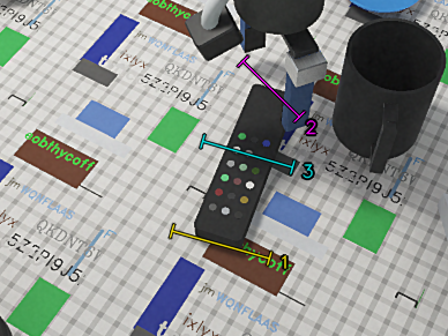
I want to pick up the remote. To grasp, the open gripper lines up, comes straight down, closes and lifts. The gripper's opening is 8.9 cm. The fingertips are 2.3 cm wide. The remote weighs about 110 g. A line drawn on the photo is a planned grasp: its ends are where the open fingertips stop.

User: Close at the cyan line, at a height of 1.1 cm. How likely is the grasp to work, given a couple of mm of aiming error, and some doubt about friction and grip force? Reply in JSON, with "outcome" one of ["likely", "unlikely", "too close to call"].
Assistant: {"outcome": "likely"}
